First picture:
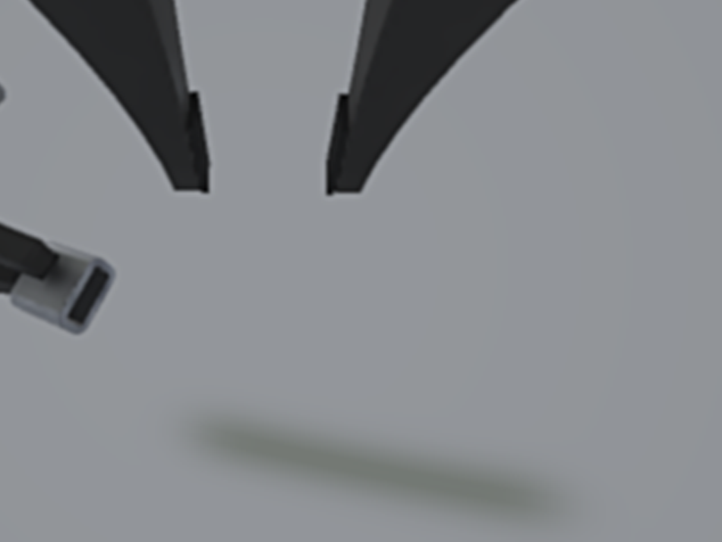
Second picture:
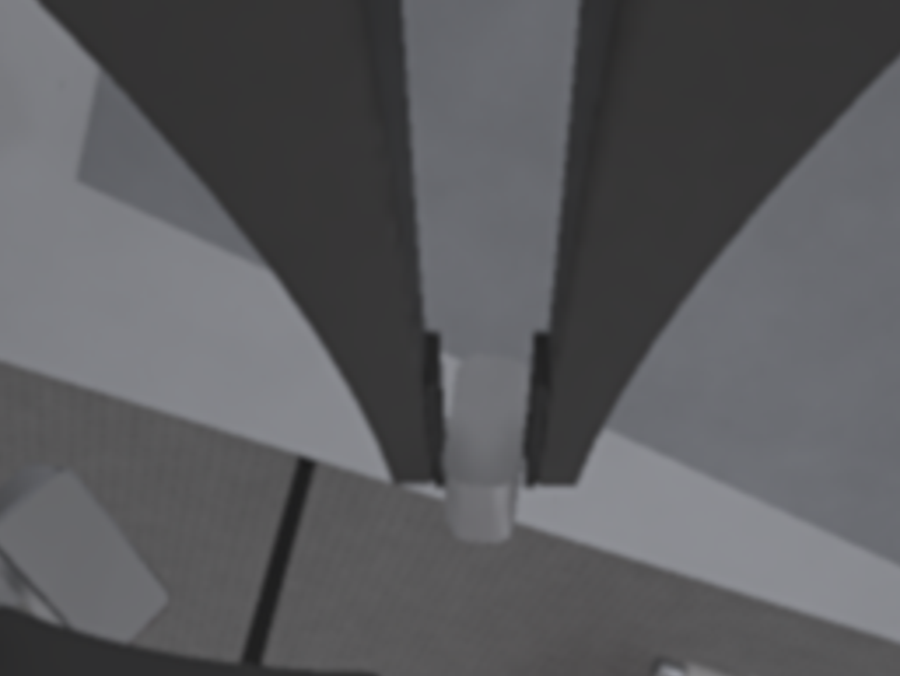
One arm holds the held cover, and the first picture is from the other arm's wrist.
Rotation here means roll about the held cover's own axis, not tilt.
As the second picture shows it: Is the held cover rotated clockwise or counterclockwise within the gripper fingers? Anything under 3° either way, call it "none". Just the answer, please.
clockwise
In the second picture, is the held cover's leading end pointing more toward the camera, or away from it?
away
